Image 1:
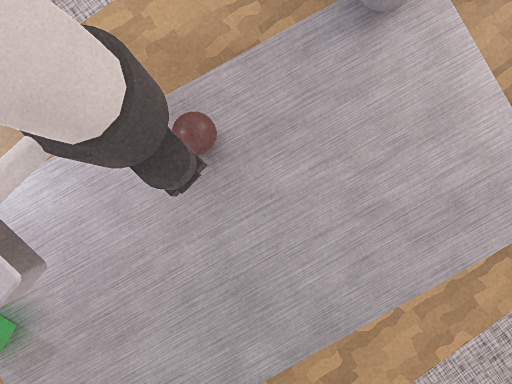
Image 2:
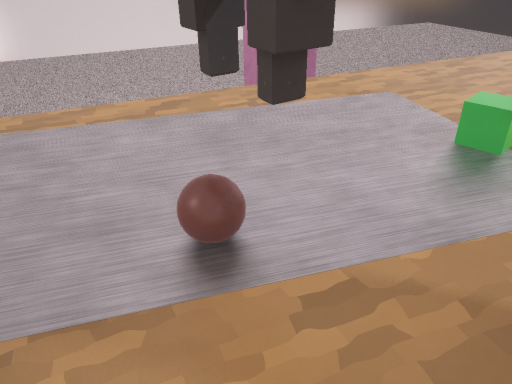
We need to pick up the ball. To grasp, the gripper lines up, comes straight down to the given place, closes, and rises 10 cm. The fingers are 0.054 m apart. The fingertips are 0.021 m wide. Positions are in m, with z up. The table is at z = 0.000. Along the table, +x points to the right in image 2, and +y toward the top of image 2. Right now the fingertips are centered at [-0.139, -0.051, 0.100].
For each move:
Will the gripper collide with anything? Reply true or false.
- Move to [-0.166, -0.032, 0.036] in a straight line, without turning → true
